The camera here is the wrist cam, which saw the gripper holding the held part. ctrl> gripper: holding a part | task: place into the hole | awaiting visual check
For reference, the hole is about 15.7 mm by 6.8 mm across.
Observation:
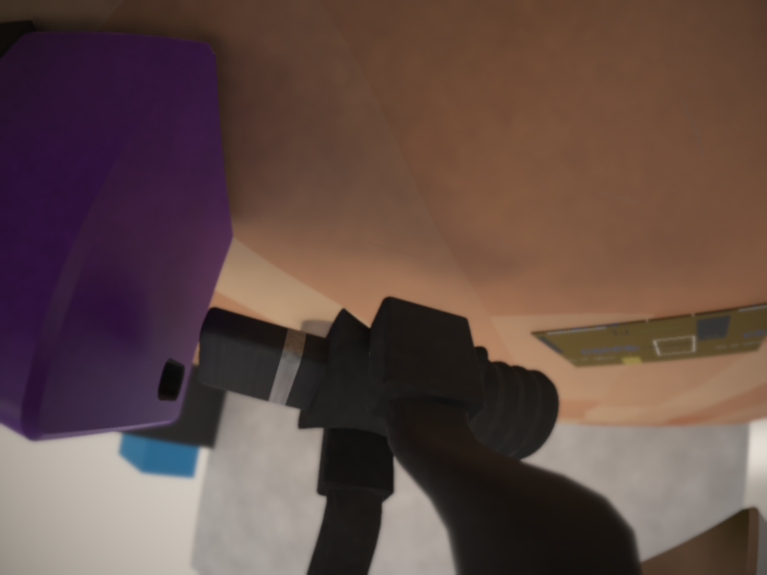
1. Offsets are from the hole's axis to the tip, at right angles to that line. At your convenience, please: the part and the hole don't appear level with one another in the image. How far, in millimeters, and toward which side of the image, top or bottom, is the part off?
Toward the top, 7.6 mm
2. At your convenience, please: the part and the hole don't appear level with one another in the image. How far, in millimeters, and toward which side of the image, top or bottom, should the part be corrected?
Toward the bottom, 7.6 mm
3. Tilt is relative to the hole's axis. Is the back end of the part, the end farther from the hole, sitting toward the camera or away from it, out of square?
Away from it
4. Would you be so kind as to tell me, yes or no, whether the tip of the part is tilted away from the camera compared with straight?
No
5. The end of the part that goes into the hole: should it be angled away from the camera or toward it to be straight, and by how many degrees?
Away from the camera, 2.0°
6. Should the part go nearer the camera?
No
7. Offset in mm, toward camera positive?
10.8 mm
